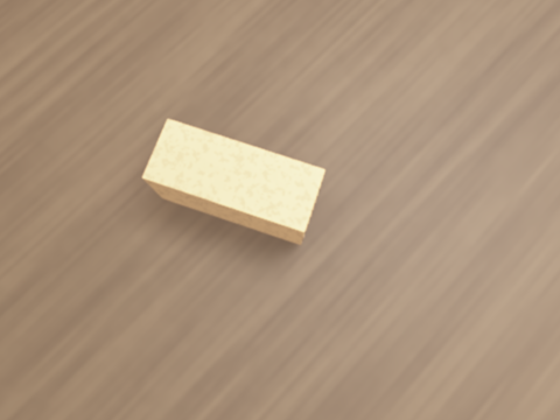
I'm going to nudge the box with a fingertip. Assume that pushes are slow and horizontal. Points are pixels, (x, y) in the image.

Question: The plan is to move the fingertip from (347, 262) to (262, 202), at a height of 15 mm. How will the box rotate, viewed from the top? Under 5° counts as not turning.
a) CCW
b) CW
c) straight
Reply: c
